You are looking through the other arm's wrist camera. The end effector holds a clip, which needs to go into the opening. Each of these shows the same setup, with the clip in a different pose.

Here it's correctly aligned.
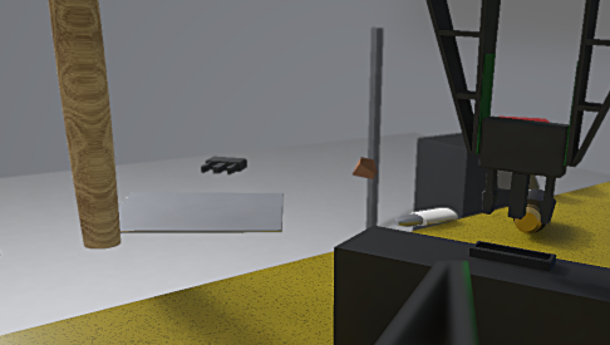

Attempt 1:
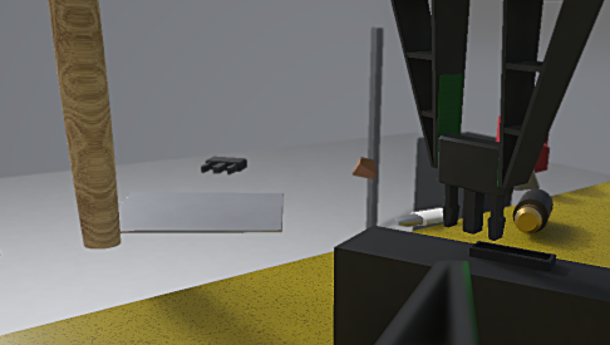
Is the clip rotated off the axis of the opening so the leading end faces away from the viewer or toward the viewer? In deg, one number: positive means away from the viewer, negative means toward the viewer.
2
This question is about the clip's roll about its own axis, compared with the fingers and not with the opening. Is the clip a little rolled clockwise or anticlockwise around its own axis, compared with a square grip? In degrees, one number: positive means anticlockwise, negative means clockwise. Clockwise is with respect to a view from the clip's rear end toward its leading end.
8
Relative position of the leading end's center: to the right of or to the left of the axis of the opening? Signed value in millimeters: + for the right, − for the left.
-16.3
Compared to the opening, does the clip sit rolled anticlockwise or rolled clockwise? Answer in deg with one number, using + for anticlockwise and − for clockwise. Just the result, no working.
-19
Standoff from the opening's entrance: 5.0 mm
